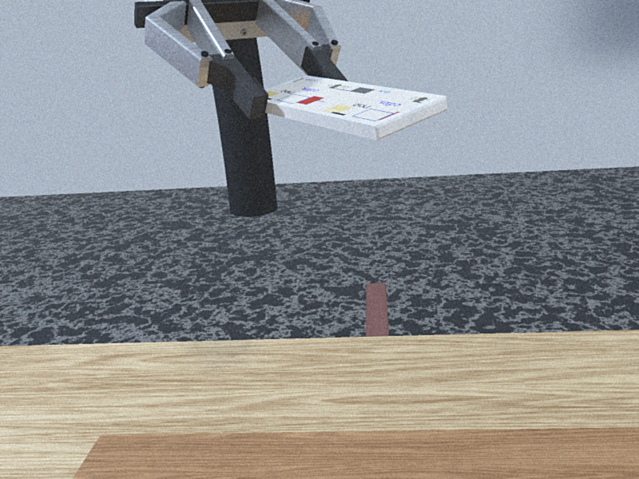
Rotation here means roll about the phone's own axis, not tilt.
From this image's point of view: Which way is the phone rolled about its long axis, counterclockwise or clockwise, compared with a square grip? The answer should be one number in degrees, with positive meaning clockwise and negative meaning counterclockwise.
-10

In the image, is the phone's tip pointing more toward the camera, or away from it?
Toward

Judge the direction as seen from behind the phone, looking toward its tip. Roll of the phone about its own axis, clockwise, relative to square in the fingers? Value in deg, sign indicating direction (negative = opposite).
10
